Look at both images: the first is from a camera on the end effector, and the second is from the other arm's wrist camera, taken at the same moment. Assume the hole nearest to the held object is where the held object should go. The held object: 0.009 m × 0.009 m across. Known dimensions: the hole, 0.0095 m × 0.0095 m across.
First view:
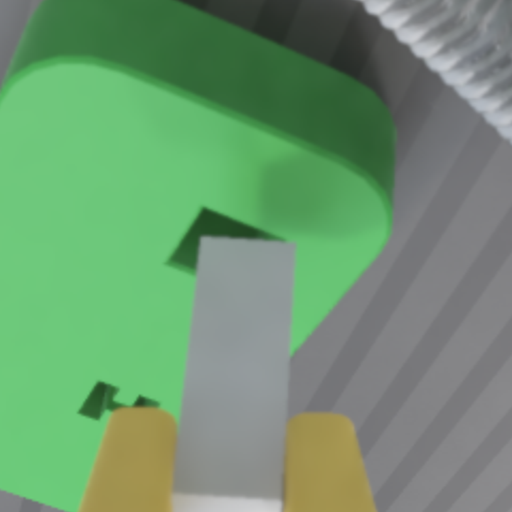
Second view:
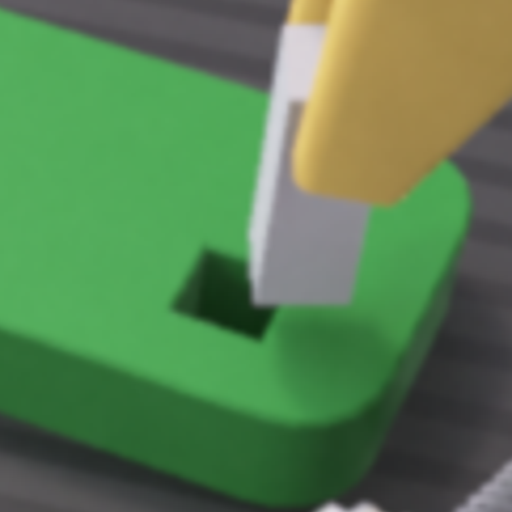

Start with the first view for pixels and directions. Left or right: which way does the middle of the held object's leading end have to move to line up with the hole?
left
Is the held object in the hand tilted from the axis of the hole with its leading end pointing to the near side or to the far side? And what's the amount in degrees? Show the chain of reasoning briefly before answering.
Leading end at (247, 270)
20 mm back along its center line: (232, 444)
If it were straight, that would be at (222, 440)
The difference has a component of 1.9 px to the far side
At about 6.24 px/mm, that's 1.9 / 6.24 = 0.3 mm
Its back end leans asin(0.3 / 20) = 1° that way, so its leading end points to the near side
=> 1° to the near side
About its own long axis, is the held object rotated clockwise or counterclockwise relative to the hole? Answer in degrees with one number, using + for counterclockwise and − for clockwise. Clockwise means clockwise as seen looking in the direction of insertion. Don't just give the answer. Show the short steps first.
Across its leading end, its midline runs from (201, 267) to (294, 273)
Matched to the hole, that would run from (205, 255) to (289, 284)
So it's rolled about 24° counterclockwise
=> 24
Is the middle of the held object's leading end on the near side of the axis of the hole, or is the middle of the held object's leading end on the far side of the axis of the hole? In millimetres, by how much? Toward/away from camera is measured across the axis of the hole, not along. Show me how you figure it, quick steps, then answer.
The first view: leading end at (247, 270), hole at (226, 253)
The second view: leading end at (299, 268), hole at (234, 292)
Let g be the gap along the axis, d the offset away from the first view's camera, and s the offset to the right in the first view
s ≈ 2.4 mm
In the first view it looks 1.3 mm out along the axis: 0.74 g + 0.67 d - 0.01 s = 1.3
In the second view it looks 5.7 mm across the axis (right is positive): -1.0 d + 0.08 s = 5.7
Solving: g = 6.8 mm, d = -5.5 mm
=> 5.5 mm to the near side
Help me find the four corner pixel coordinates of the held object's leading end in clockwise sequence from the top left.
(201, 236), (296, 242), (292, 302), (202, 296)
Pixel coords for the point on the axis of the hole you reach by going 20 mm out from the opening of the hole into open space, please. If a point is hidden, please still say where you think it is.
(200, 409)
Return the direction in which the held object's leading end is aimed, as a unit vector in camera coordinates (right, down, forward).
[0.05, -0.81, 0.59]
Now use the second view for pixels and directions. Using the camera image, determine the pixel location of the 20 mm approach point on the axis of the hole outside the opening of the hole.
(260, 146)
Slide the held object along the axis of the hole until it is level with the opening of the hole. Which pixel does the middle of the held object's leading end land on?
(289, 315)
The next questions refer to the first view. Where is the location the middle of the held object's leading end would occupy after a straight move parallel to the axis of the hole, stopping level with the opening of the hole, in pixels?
(255, 220)
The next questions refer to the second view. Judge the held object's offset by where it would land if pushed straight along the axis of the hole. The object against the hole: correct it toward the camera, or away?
away
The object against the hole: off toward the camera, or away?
toward the camera
